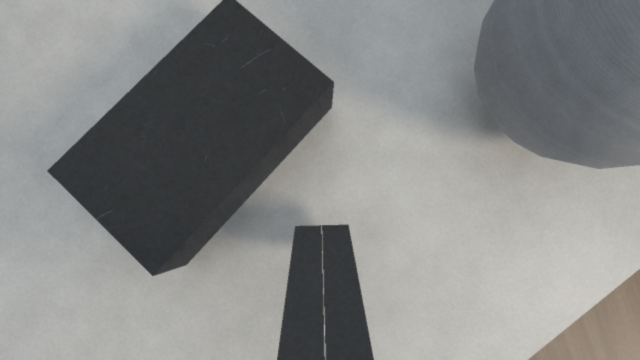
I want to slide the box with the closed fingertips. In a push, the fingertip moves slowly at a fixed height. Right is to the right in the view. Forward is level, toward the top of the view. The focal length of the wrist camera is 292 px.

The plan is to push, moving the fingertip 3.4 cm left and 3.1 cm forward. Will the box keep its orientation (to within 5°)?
Yes.
